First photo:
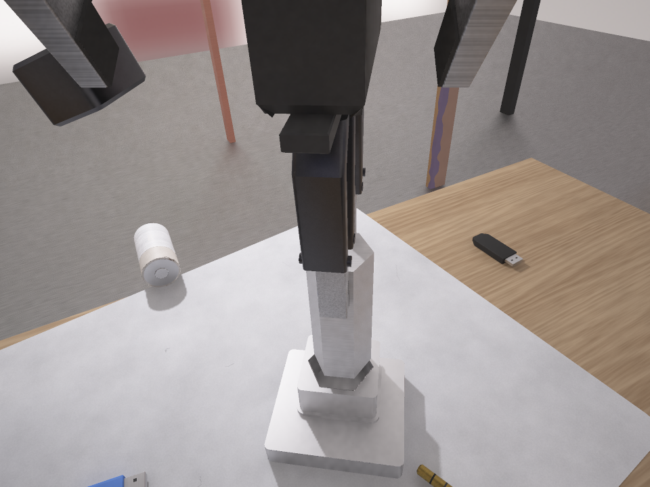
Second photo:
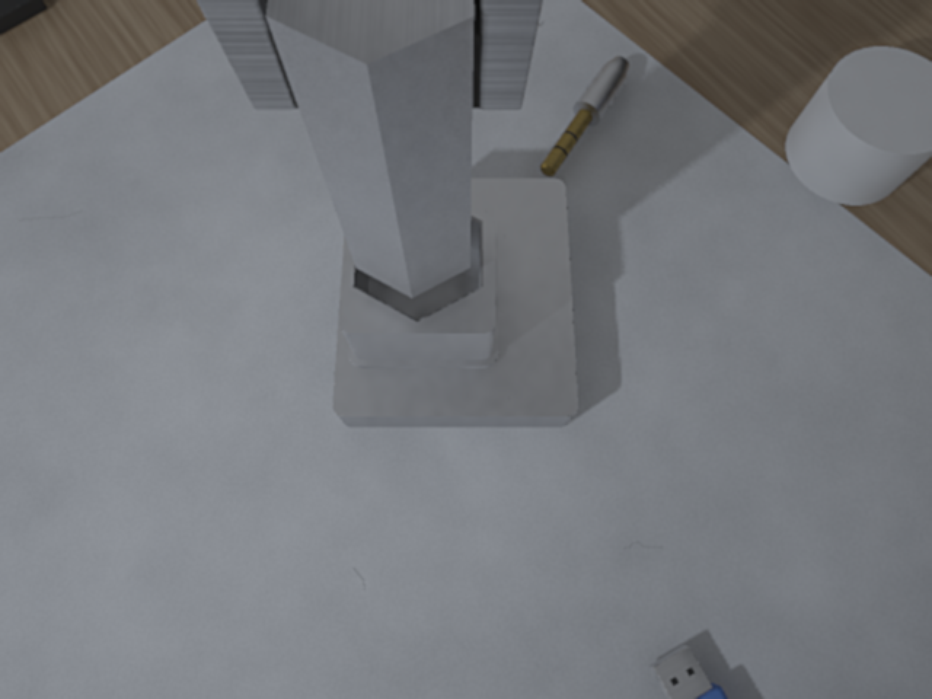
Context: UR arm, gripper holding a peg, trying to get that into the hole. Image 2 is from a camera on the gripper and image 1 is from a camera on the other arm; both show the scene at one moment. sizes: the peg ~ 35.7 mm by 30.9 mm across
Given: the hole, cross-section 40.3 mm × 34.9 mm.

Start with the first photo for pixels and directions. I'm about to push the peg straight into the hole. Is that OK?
Yes. It's lined up and straight, so slide it straight in.
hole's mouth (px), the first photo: (340, 363)
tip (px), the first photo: (342, 355)
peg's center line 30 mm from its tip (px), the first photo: (341, 323)
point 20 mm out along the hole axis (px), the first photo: (339, 343)
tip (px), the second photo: (413, 238)
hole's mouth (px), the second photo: (419, 253)
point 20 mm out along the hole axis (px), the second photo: (414, 217)
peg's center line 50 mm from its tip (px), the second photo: (395, 119)
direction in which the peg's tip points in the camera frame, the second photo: [0.00, 0.32, 0.95]
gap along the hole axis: 6.8 mm
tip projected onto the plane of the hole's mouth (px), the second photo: (415, 250)
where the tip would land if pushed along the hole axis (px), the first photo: (342, 362)
